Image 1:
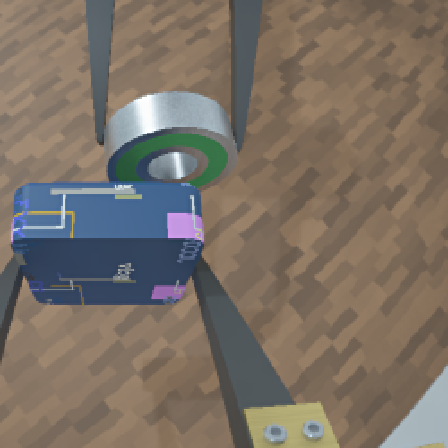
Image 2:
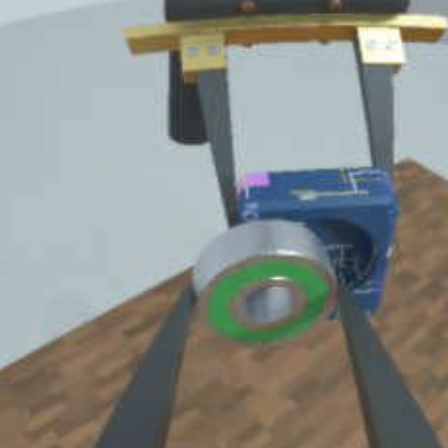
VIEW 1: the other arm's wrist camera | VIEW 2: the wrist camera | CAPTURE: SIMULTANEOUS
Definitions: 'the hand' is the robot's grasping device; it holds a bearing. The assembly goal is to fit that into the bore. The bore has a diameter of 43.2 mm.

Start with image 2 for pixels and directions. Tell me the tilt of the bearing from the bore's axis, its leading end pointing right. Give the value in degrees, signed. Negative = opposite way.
-4
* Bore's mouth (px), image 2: (317, 266)
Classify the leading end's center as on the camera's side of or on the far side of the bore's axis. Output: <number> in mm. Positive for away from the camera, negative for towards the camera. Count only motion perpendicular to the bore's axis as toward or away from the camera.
-15.9
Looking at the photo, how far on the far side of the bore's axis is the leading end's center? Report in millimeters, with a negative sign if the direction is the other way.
-15.9
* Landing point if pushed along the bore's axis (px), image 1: (175, 204)
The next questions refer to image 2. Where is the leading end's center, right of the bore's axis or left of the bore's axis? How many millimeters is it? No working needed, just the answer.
Left, 18.5 mm
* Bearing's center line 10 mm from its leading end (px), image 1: (168, 141)
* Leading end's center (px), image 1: (172, 166)
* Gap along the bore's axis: 13.7 mm
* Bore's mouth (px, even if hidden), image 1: (108, 223)
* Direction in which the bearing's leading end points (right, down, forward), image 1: [0.07, 0.92, -0.38]
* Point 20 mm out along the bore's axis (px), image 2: (326, 310)
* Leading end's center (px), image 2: (261, 272)
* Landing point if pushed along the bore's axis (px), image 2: (258, 242)
